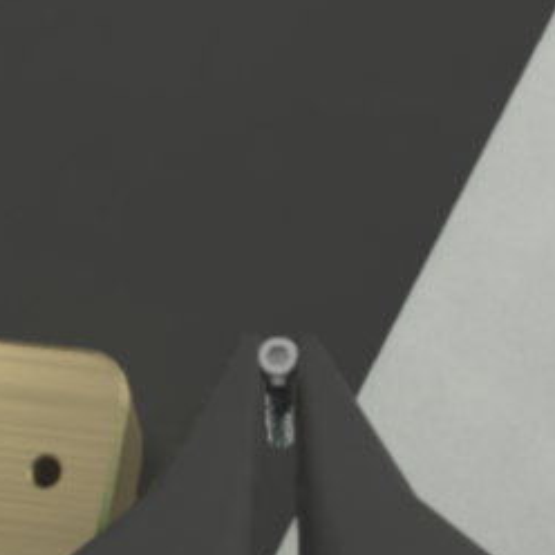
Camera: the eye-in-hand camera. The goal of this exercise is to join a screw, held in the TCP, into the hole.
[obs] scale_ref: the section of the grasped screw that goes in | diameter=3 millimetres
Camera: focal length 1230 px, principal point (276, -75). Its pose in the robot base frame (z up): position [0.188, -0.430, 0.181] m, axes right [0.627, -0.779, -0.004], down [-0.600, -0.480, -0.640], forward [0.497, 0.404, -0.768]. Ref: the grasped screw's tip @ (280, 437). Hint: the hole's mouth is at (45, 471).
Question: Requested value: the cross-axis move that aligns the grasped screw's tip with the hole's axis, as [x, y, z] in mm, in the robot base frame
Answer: [-20.2, 21.1, 0.0]
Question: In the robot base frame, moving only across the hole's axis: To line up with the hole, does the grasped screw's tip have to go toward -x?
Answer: Yes
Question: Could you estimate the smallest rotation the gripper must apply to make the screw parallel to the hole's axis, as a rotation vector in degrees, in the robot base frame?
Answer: [4, -4, 0]
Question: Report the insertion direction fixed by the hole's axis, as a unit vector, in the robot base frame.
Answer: [0.00, 0.00, -1.00]
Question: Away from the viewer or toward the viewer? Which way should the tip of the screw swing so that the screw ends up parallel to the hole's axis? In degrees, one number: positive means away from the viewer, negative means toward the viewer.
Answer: 6
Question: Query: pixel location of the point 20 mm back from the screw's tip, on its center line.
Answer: (277, 359)
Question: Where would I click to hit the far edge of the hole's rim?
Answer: (43, 456)
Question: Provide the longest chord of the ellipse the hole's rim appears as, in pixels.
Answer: 32 px
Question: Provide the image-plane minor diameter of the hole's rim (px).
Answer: 28 px
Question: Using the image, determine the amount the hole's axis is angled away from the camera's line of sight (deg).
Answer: 19°
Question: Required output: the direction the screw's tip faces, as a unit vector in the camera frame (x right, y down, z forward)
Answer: [0.02, 0.72, 0.70]
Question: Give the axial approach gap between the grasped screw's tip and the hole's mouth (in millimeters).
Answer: 5.0 mm
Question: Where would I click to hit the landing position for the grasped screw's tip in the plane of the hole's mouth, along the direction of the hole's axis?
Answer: (280, 449)
